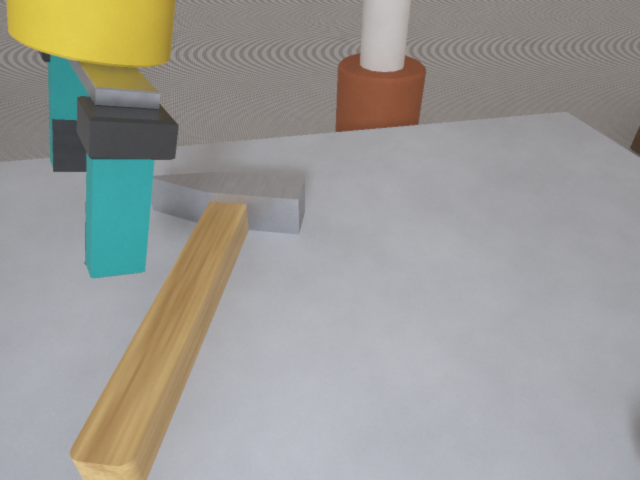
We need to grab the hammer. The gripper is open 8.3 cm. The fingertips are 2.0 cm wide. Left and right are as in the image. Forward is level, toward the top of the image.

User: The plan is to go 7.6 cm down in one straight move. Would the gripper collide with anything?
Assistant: Yes.
